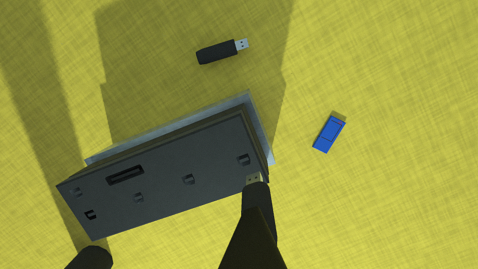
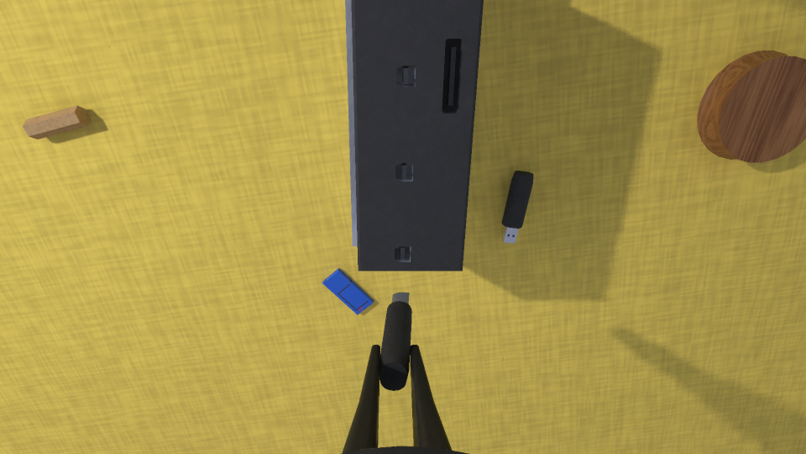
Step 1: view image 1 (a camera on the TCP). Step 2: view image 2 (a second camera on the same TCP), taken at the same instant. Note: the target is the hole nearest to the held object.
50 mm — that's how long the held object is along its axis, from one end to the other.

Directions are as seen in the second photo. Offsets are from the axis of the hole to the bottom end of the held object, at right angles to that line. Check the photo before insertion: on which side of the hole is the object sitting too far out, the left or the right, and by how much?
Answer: The left, 2 mm

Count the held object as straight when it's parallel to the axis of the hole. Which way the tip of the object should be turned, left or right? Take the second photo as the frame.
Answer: It should be turned to the left.

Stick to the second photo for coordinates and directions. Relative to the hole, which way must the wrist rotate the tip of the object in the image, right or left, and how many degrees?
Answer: Left, 4 degrees

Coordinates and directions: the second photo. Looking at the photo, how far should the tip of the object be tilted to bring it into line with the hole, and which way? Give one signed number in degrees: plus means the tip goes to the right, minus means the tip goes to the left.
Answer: -4°

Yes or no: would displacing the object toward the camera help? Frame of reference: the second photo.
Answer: Yes

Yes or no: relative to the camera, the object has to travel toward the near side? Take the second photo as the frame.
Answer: Yes

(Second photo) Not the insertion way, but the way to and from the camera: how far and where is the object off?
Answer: 7 mm too far from the camera
